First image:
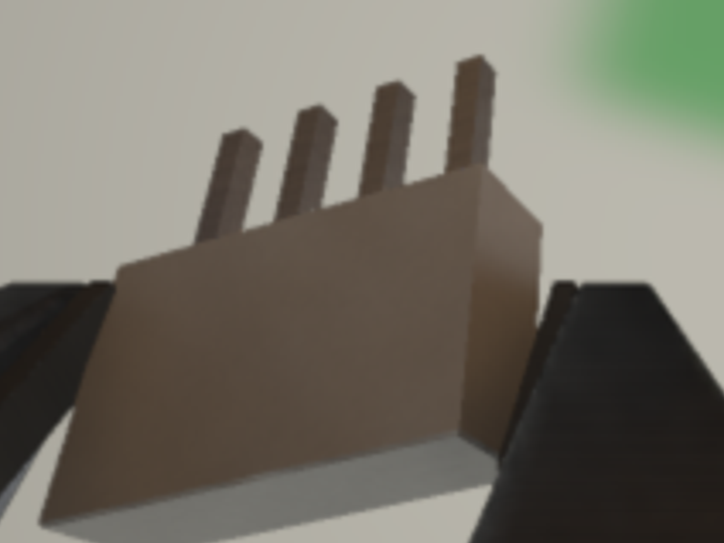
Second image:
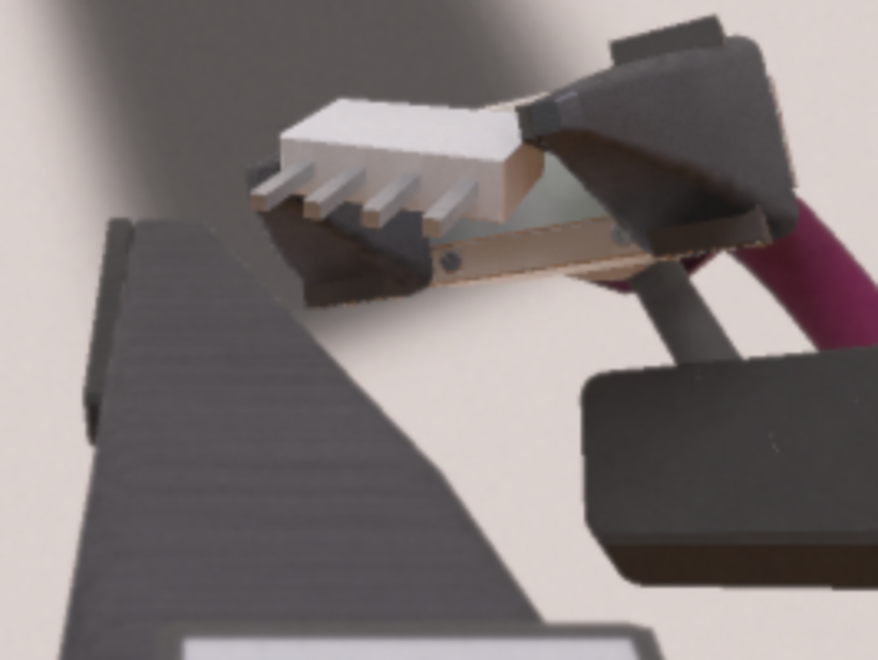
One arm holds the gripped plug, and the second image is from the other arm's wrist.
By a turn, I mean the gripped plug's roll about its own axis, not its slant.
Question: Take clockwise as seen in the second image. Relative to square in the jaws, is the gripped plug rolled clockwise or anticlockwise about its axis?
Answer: clockwise
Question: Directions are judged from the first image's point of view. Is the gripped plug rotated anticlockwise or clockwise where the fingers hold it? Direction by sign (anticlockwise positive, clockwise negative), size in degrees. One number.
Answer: 17
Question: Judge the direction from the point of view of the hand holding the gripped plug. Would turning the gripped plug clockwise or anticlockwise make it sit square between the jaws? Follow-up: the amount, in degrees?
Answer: 17° clockwise
